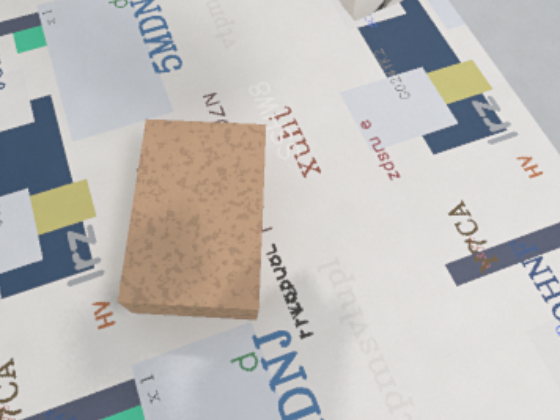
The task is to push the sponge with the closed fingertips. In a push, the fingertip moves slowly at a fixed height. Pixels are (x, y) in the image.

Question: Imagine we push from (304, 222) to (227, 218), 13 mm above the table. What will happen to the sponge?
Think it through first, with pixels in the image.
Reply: In the image, it goes mostly left.
The center of mass is at (200, 217).
The push's line passes through the center of mass.
Pushing left, through the center of mass, slides it with almost no turn.
Answer: It slides along with almost no turn.
